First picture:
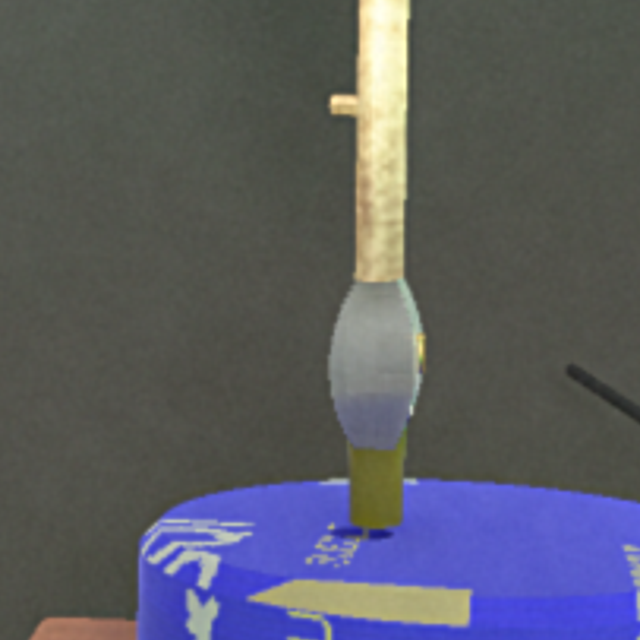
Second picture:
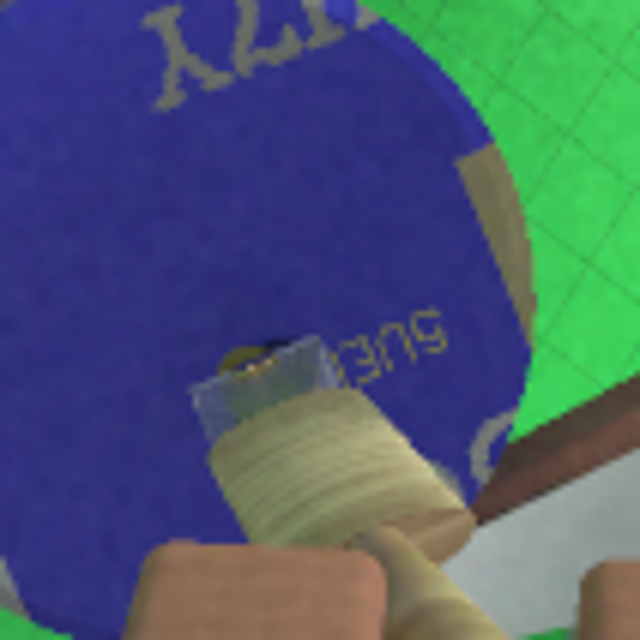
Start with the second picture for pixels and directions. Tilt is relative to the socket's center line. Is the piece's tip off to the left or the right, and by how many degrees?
The left, 3°
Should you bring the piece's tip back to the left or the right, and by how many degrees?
The right, 3°
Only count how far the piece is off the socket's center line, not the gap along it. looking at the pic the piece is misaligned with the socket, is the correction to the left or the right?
to the right
